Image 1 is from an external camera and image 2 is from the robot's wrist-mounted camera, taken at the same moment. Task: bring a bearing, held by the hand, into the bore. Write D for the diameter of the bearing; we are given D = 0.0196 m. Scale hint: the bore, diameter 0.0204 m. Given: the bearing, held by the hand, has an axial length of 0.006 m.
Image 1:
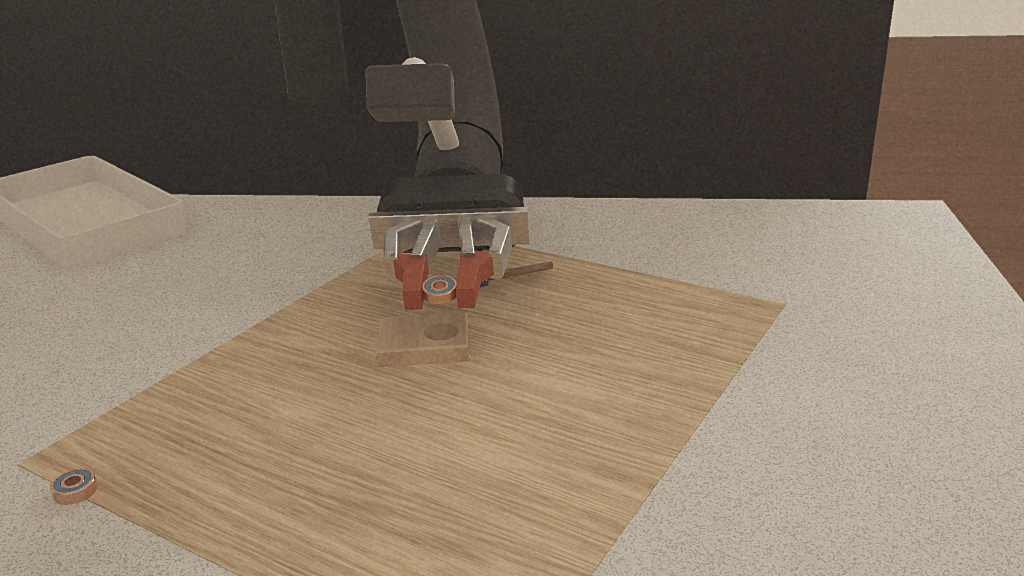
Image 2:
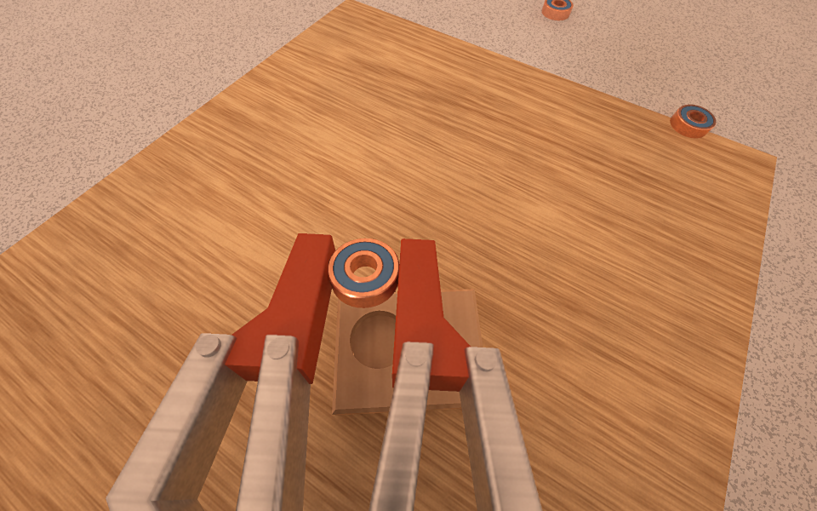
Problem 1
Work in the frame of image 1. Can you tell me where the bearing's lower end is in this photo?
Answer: [440, 293]
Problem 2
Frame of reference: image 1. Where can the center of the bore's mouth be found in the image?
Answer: [441, 331]
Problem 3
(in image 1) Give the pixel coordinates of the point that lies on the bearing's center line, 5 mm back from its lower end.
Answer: [439, 286]
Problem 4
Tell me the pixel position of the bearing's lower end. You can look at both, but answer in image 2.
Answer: [365, 277]
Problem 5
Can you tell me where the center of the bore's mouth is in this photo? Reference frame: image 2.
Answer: [378, 338]
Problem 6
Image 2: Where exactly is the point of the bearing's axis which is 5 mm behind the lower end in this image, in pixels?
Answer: [363, 267]
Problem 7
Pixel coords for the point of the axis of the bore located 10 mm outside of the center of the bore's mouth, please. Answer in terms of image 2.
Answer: [376, 331]
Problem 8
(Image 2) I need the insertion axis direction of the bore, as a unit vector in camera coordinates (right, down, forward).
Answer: [-0.01, 0.46, 0.89]
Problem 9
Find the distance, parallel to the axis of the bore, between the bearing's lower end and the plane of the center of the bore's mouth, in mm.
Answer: 29.8 mm
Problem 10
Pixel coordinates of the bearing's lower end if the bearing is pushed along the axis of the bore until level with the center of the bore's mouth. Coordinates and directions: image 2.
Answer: [373, 309]
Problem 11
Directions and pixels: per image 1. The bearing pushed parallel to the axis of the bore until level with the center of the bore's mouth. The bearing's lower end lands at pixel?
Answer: [444, 340]
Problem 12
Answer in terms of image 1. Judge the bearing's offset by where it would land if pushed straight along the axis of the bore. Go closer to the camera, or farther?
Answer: Farther.
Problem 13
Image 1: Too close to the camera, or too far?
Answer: Too close.
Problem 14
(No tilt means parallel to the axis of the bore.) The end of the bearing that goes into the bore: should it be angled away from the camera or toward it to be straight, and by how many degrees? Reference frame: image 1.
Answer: Toward the camera, 8°
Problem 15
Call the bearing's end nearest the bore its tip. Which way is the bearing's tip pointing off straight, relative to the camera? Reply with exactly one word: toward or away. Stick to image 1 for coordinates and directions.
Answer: away
